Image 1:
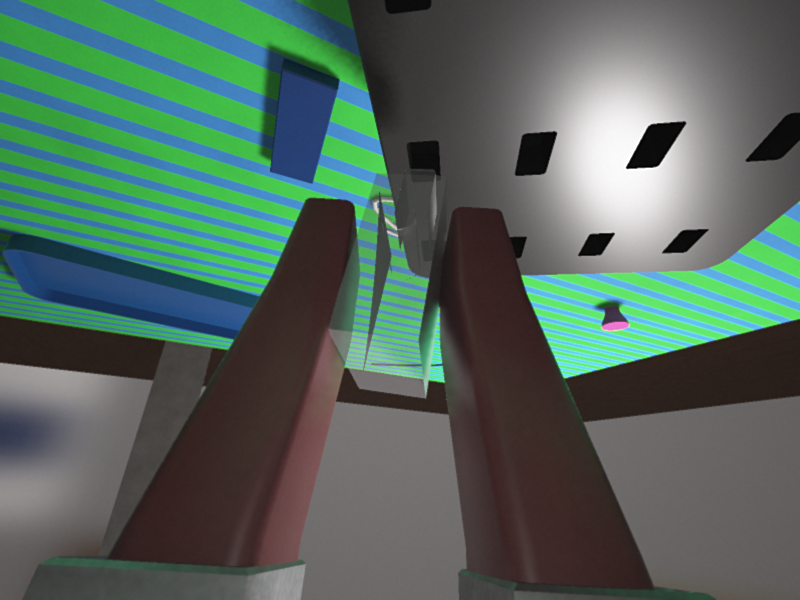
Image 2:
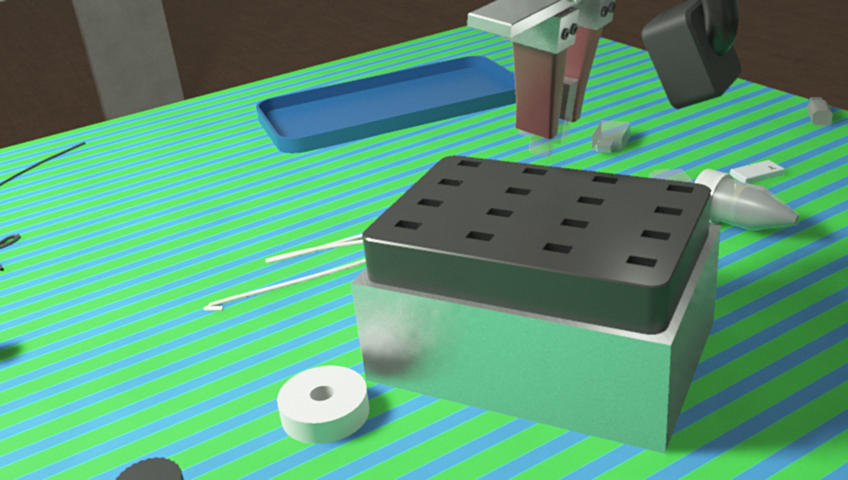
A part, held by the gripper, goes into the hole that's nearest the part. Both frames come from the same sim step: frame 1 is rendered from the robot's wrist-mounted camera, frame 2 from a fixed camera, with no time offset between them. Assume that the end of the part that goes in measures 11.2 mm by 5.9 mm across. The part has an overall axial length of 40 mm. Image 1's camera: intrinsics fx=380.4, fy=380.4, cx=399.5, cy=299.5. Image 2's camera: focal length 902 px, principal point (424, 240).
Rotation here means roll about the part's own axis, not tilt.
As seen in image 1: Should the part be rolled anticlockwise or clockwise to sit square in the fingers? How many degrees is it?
Clockwise, 8 deg
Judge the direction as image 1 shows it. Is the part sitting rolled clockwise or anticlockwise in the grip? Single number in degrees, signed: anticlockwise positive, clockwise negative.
+8
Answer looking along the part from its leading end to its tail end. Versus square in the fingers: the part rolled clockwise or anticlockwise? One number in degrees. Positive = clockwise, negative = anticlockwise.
+8
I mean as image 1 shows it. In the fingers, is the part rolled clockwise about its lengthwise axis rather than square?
No
